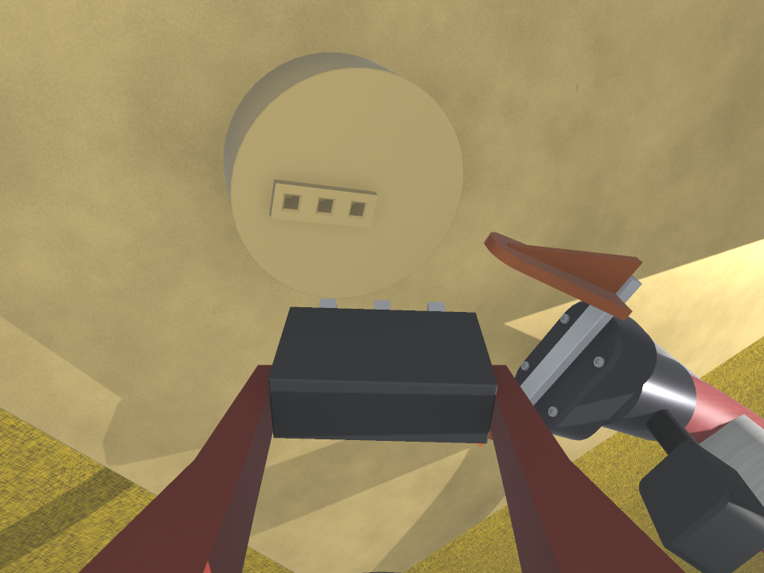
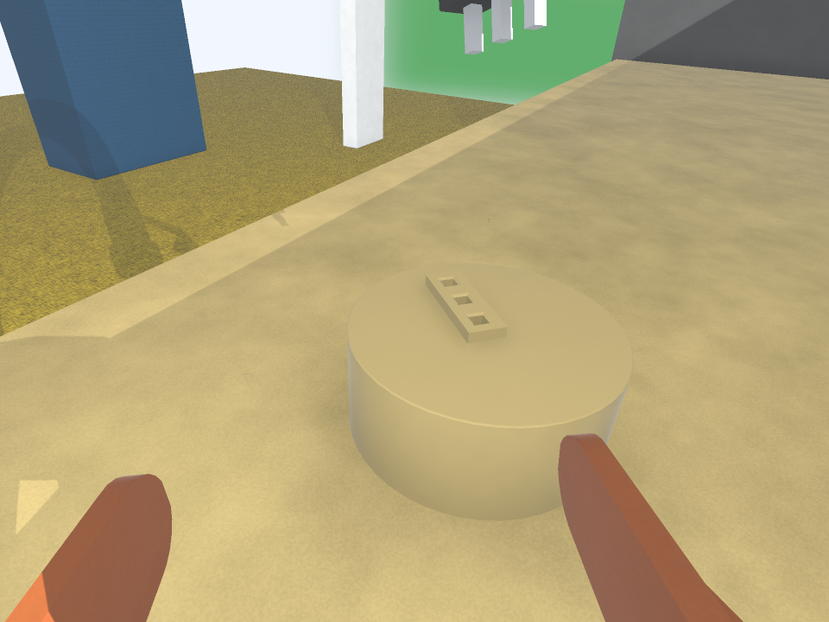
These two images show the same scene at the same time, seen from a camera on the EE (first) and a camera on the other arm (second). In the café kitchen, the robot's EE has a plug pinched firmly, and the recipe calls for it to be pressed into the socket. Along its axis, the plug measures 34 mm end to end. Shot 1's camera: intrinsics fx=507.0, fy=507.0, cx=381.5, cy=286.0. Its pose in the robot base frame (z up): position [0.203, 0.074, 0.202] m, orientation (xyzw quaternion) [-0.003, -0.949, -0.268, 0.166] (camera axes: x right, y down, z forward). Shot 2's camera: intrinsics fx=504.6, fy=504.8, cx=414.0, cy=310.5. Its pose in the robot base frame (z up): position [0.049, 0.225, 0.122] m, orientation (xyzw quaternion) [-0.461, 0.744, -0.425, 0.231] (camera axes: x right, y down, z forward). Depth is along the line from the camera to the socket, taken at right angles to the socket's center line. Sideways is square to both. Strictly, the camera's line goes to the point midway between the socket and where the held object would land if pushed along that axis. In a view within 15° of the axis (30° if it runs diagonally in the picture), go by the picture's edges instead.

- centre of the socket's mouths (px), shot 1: [325, 206]
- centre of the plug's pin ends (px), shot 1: [382, 307]
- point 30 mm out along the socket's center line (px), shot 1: [348, 244]
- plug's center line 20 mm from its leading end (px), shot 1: [382, 361]
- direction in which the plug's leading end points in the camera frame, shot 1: [0.00, -0.48, 0.88]
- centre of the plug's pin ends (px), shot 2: [502, 40]
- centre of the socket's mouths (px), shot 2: [463, 298]
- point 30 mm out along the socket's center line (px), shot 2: [473, 210]
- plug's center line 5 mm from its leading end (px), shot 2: [501, 19]
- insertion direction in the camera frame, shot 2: [-0.05, 0.85, 0.53]
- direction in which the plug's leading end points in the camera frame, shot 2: [0.07, 0.97, 0.25]
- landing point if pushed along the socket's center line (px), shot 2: [471, 289]
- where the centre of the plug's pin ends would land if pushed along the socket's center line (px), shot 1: [314, 191]
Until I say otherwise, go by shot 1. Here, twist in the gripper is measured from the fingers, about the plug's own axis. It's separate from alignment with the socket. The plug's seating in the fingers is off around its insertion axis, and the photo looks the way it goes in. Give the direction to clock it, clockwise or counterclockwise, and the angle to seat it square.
counterclockwise, 2°
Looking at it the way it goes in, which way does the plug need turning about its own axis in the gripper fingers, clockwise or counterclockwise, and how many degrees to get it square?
2° counterclockwise
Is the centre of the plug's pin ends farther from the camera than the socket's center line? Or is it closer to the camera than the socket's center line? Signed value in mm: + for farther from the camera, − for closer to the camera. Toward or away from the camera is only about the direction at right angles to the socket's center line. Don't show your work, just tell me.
-7.1
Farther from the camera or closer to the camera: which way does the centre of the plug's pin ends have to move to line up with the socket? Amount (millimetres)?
7.1 mm farther
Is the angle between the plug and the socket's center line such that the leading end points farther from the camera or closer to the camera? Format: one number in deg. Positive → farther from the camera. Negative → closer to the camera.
+11
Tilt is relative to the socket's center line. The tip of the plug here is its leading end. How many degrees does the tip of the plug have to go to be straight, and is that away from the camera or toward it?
11°, toward the camera
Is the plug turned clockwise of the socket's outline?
No.
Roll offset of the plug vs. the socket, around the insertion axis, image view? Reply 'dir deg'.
ccw 11
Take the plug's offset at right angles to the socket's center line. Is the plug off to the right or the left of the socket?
It's off to the left.
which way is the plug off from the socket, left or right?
left
